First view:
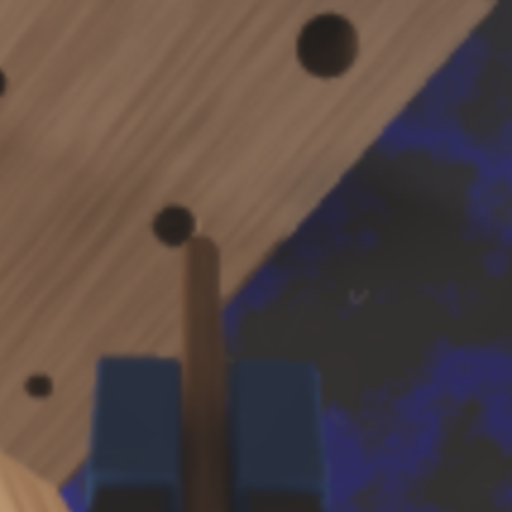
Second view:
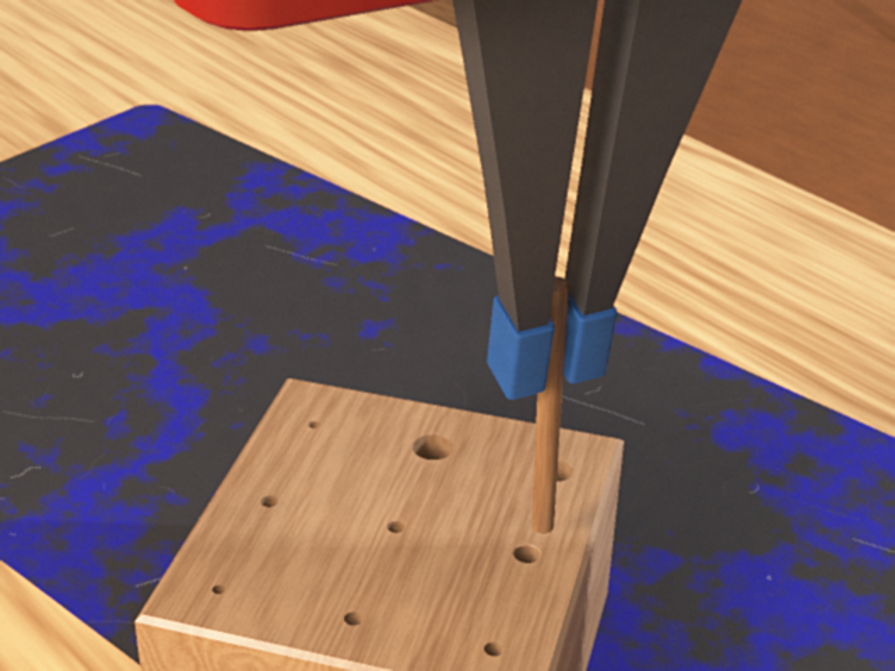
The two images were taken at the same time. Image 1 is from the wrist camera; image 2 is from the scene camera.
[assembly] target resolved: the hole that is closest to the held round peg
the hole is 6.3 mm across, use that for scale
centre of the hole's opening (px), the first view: (174, 226)
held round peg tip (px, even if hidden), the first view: (200, 251)
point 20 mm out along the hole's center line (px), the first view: (180, 278)
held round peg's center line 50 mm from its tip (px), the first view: (203, 440)
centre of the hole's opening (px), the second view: (526, 553)
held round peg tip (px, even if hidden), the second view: (542, 527)
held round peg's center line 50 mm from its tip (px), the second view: (551, 361)
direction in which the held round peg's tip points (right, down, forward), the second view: [0.00, 0.79, 0.61]
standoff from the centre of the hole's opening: 8.0 mm
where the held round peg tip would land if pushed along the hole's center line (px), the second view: (540, 552)
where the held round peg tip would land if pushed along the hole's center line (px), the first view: (197, 232)

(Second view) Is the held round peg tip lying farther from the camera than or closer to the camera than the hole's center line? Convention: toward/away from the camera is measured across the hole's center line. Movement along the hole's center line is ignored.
farther

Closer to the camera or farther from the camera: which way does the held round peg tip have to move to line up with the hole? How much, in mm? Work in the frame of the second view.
closer, 0.8 mm

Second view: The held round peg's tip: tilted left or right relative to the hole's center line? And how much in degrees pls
right, 1°

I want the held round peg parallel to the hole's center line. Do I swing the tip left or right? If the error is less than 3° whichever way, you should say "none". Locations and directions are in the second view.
none

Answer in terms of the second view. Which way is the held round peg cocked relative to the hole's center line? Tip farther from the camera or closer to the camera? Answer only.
farther

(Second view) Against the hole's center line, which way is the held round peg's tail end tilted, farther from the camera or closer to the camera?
closer

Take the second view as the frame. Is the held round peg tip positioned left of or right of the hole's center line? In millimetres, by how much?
right, 3.3 mm

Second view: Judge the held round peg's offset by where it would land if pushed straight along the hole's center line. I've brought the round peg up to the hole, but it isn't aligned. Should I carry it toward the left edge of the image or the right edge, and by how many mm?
The left edge, 3.3 mm

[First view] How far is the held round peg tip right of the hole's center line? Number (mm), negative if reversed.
3.1
